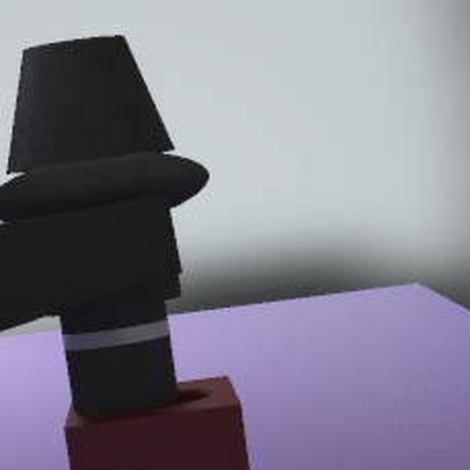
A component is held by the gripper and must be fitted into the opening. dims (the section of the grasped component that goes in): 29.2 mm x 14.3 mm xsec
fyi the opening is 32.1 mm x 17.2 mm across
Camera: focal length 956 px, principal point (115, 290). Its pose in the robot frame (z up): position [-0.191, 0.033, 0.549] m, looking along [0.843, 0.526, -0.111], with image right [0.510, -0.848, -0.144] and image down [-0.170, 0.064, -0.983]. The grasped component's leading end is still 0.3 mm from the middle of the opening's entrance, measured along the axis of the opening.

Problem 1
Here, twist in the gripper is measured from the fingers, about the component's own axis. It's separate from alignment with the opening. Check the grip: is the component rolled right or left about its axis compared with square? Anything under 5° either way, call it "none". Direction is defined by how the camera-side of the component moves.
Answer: left

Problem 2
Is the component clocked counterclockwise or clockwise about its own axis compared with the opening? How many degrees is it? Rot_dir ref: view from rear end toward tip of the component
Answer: counterclockwise, 4.5°

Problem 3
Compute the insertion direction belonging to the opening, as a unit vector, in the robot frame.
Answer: [0.00, 0.00, -1.00]

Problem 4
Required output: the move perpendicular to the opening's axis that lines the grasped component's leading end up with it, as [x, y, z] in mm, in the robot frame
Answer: [7.3, -4.5, 0.0]

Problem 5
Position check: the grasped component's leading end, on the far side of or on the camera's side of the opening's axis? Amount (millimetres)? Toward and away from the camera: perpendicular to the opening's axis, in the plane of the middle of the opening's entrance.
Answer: Unclear from this view: probably between 10.0 mm to the camera's side and 1.0 mm to the far side. A closer look or another angle would help.

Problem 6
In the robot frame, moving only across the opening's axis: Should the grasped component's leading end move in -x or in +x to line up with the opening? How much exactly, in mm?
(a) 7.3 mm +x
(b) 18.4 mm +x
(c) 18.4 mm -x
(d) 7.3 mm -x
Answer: a

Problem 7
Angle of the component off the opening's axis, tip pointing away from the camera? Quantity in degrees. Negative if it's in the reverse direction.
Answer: -1.2

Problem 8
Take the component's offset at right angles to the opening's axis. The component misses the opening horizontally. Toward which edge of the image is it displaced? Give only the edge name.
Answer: left

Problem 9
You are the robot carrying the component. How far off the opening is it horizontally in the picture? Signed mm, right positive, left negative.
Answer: -7.6 mm

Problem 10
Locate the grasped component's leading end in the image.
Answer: (126, 406)

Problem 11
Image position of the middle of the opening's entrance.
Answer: (153, 400)

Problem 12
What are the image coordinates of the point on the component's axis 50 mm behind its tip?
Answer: (100, 226)

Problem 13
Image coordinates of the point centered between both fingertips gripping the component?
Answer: (122, 238)

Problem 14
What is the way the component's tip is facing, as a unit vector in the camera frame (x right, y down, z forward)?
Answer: [0.14, 0.99, 0.09]

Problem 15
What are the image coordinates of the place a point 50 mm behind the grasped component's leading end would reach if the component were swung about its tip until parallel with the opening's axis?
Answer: (100, 226)

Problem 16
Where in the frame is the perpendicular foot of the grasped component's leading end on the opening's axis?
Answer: (153, 399)

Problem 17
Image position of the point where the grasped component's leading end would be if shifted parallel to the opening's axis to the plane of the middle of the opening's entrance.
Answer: (126, 407)
